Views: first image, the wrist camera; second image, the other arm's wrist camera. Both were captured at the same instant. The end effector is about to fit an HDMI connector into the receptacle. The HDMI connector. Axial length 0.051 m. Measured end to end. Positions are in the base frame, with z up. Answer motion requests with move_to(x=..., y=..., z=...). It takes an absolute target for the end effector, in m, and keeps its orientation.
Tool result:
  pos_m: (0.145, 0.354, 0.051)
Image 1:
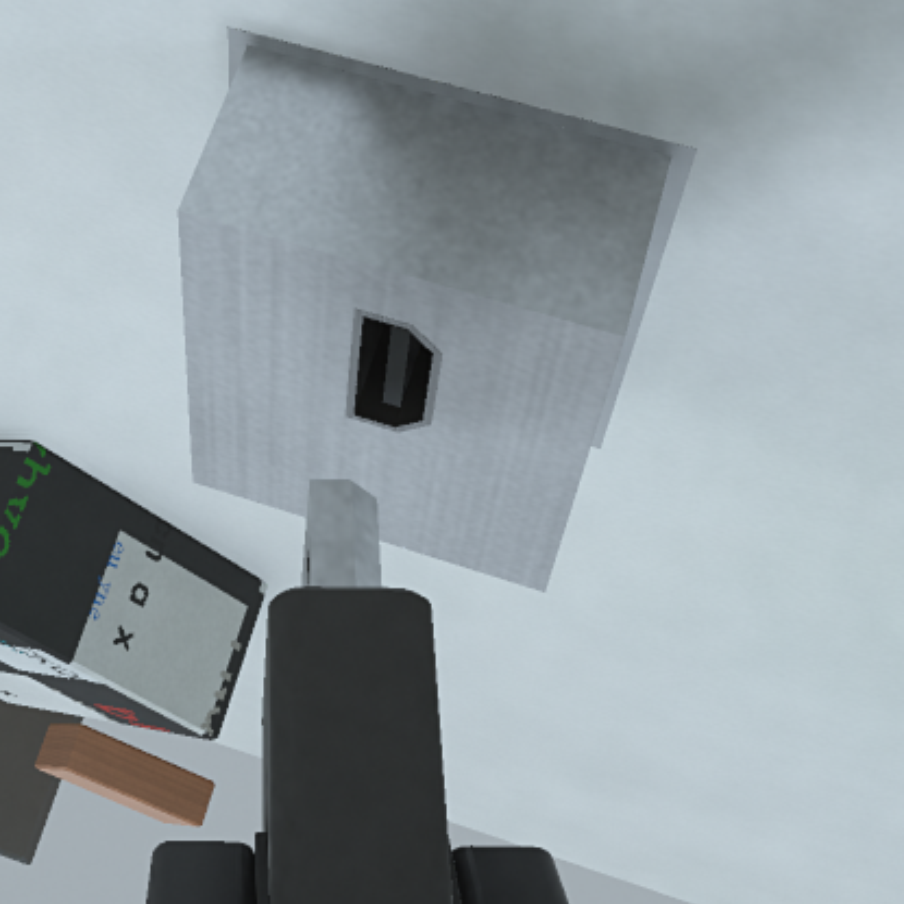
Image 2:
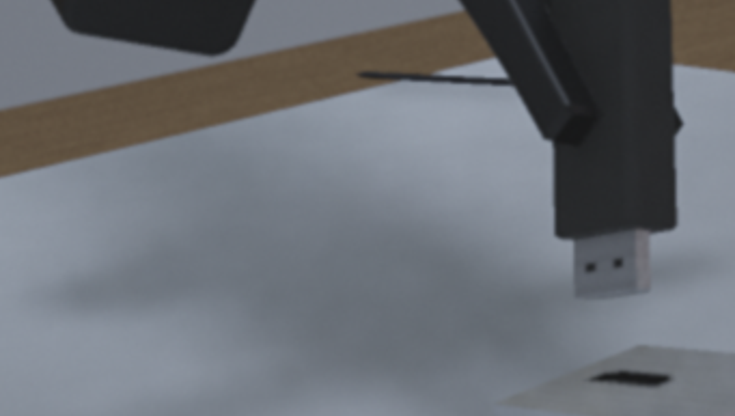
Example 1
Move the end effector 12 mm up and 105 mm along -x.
move_to(x=0.040, y=0.354, z=0.063)
